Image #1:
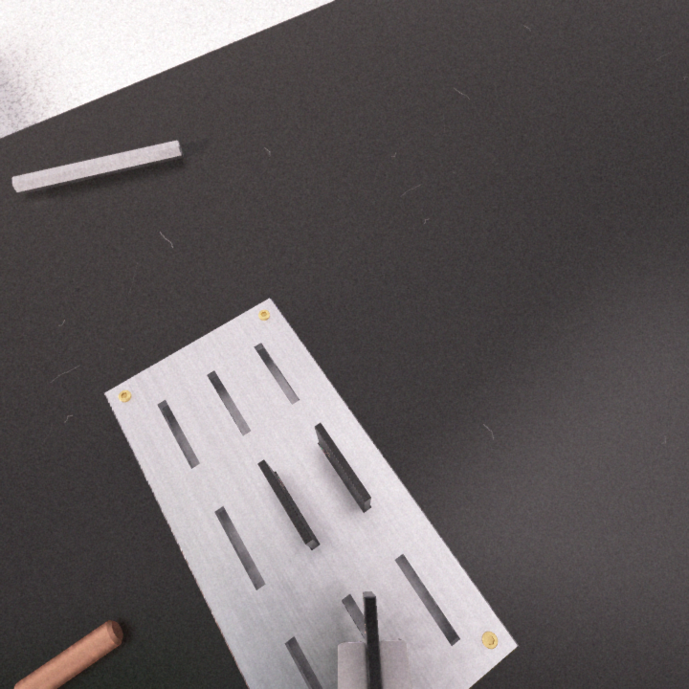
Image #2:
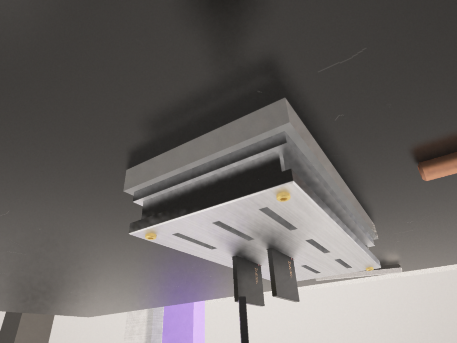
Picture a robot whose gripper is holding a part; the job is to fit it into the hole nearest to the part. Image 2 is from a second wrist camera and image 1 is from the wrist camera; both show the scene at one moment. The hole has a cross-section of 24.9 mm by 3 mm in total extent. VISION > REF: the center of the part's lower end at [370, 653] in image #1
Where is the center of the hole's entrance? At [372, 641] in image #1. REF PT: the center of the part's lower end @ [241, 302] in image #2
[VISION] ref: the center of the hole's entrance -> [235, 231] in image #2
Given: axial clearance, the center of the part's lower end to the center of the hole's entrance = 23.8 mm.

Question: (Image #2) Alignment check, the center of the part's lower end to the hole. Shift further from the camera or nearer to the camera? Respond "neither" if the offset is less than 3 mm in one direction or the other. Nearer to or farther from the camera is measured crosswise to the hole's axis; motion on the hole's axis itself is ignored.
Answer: neither

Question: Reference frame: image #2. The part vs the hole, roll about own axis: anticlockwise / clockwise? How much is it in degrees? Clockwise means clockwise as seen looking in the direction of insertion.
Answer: 31° clockwise

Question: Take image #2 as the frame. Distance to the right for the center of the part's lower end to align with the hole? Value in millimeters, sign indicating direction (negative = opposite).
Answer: -1
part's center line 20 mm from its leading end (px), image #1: [373, 668]
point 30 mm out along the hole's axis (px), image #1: [376, 658]
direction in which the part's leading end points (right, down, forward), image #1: [0.03, 0.43, 0.90]
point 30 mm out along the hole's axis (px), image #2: [240, 323]
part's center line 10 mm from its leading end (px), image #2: [244, 337]
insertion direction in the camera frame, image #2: [-0.04, -0.86, 0.51]
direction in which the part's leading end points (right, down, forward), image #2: [-0.04, -0.86, 0.51]
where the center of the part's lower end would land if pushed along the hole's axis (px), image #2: [237, 231]
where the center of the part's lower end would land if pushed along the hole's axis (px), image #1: [368, 640]
